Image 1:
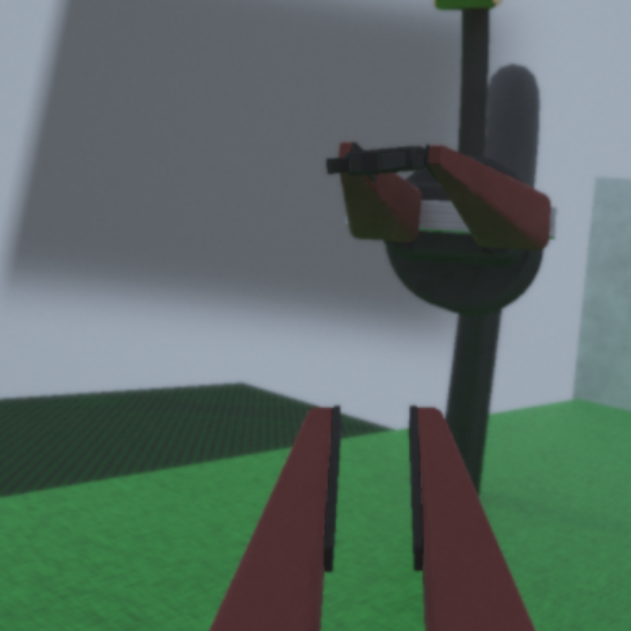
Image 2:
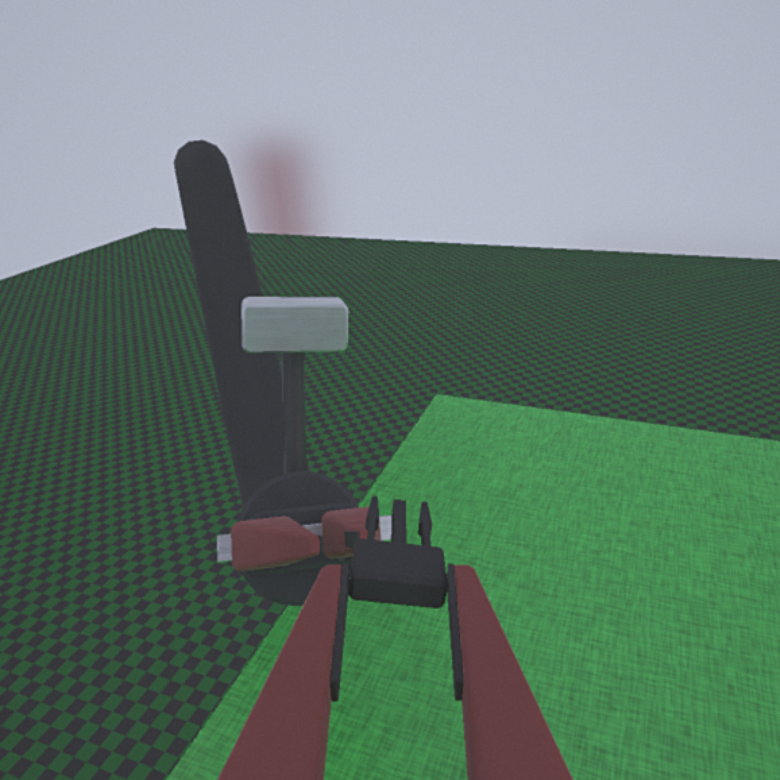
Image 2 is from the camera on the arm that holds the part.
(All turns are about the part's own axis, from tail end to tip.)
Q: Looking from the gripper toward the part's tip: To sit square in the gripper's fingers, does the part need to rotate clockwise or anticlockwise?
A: anticlockwise
